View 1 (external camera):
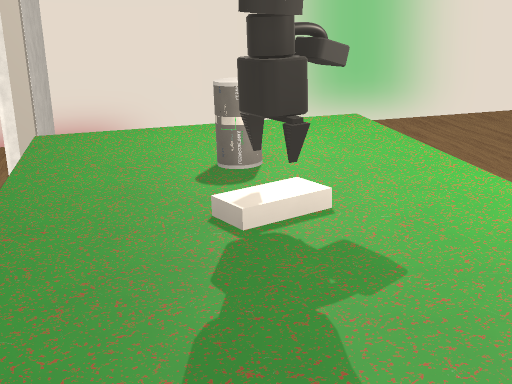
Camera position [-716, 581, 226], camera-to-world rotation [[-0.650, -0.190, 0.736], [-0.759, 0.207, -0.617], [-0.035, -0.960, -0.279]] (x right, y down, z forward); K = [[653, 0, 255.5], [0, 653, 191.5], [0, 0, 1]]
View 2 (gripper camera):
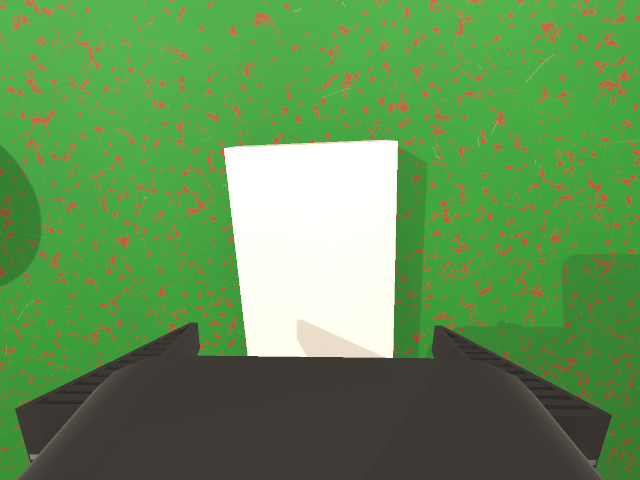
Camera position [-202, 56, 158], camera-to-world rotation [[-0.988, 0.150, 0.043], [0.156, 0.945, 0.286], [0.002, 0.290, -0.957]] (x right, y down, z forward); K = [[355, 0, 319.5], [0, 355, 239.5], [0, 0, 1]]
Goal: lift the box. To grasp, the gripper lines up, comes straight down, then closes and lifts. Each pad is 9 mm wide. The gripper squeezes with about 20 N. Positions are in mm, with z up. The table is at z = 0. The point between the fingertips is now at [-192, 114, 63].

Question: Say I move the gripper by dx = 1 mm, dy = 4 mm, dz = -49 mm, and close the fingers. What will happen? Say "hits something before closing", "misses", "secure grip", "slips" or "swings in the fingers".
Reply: secure grip
